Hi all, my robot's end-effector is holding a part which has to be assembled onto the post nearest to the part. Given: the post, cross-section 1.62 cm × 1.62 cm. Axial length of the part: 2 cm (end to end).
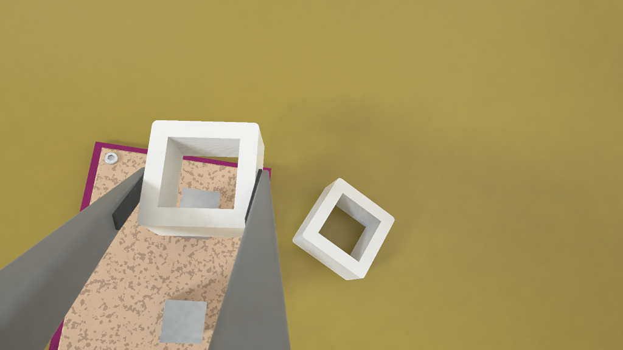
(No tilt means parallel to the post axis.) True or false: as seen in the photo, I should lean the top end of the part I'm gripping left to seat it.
False
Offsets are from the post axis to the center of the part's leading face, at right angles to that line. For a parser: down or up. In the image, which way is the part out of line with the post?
up
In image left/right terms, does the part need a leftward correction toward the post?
Yes
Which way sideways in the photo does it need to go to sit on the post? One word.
left
